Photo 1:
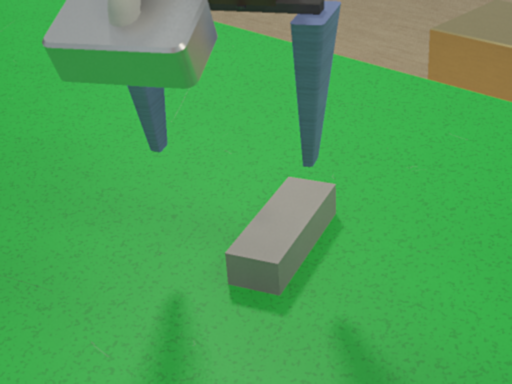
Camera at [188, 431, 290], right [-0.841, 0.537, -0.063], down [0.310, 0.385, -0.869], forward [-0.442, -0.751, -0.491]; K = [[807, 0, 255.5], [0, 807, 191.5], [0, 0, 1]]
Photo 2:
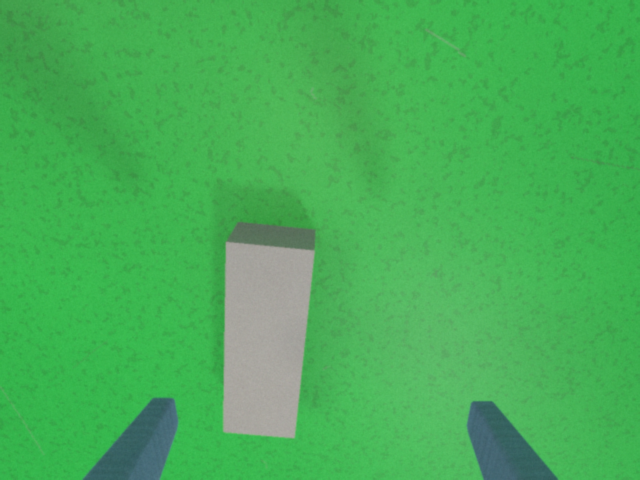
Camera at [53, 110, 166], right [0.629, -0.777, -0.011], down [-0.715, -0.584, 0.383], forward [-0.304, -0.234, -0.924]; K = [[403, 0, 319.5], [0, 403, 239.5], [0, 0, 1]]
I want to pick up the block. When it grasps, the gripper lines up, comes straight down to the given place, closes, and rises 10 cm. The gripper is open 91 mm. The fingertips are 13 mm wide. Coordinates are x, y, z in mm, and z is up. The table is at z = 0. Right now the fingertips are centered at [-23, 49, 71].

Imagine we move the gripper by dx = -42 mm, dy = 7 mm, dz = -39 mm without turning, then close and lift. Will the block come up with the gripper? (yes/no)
no
